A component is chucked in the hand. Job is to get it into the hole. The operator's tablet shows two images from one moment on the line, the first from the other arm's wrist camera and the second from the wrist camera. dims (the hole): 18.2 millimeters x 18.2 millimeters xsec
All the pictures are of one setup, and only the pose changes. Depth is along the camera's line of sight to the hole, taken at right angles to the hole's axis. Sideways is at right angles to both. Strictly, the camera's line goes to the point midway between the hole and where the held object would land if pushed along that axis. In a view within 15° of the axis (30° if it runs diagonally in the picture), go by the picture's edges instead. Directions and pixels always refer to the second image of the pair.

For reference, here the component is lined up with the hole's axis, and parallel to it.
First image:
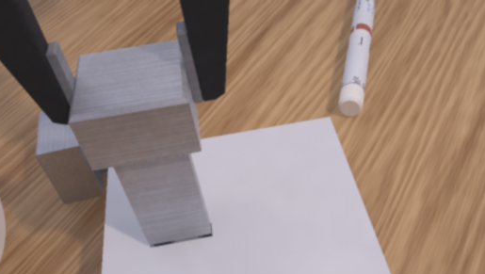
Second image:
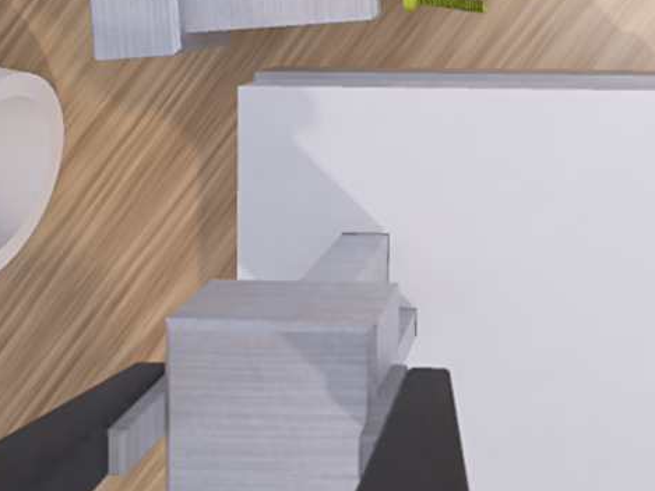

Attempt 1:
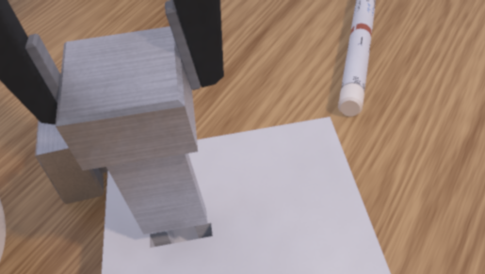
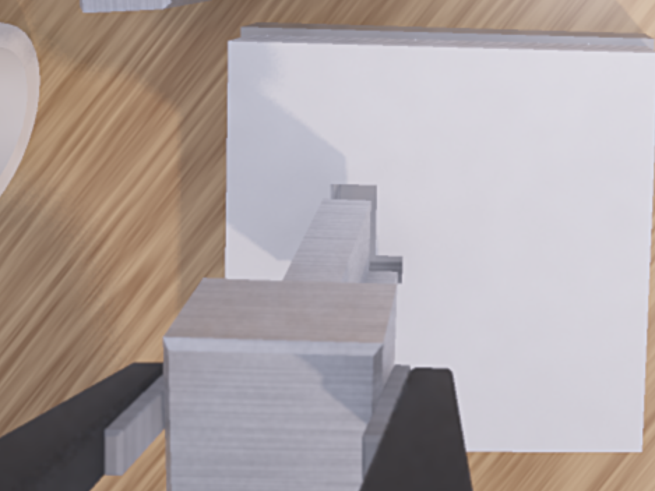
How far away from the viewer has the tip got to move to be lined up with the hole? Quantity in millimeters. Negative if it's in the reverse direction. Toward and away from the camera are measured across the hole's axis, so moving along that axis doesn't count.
0.0
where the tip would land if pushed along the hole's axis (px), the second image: (352, 234)

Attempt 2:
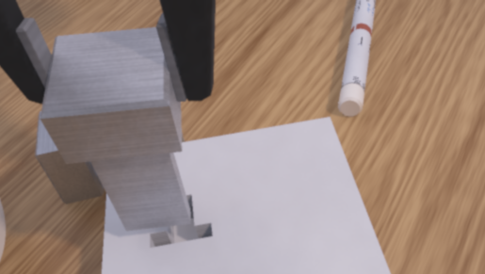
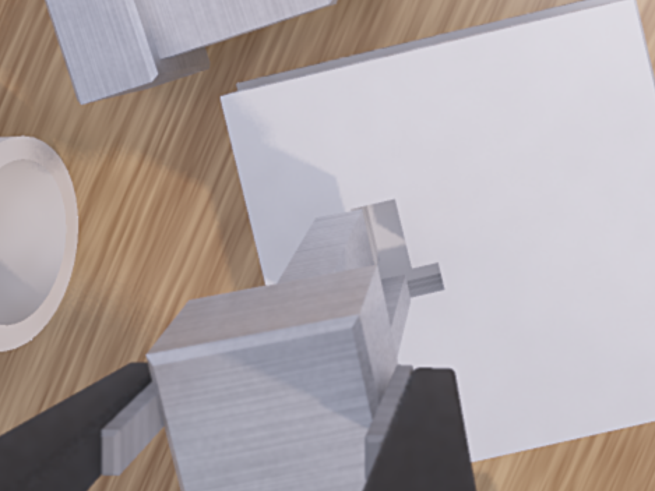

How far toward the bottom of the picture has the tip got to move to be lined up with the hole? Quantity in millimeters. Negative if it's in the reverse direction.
0.5
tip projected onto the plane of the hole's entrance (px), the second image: (358, 249)

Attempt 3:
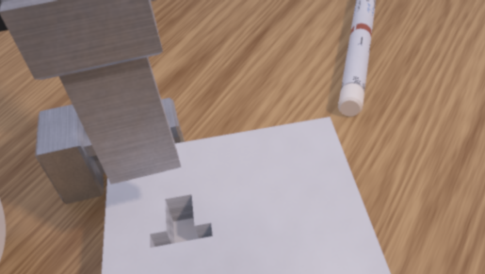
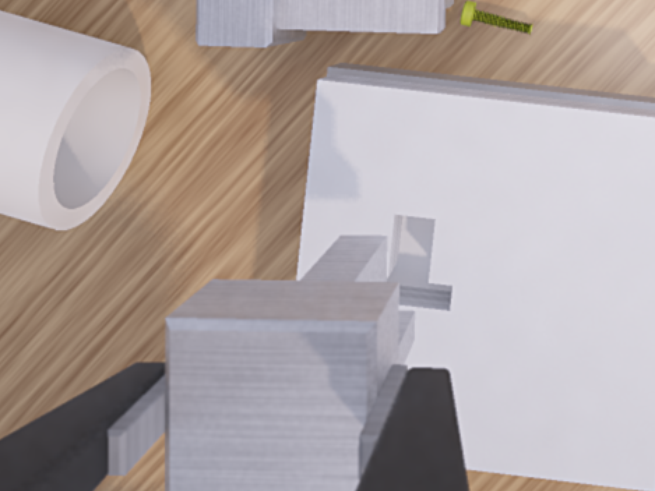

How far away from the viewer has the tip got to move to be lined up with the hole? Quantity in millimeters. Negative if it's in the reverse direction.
0.9
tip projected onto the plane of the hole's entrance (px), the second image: (391, 244)

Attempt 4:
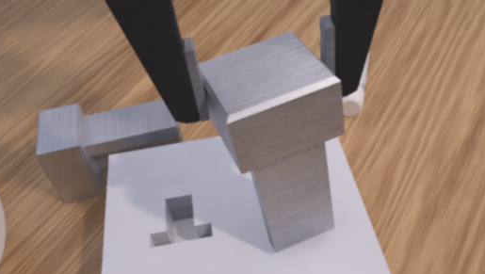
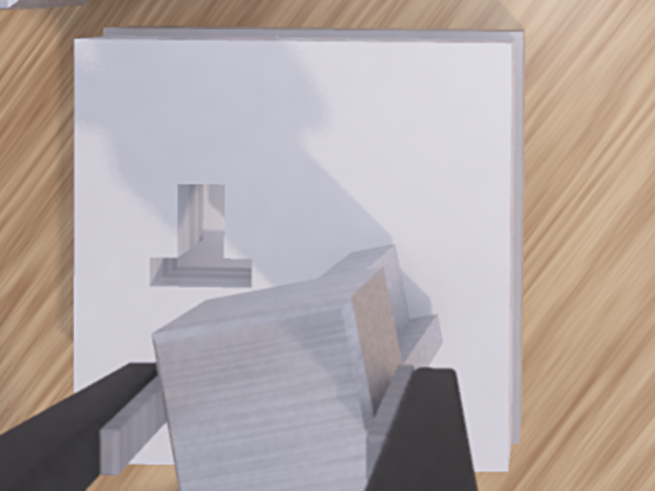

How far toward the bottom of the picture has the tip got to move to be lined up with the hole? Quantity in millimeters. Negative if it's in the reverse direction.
-10.4
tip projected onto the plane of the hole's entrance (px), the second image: (385, 295)
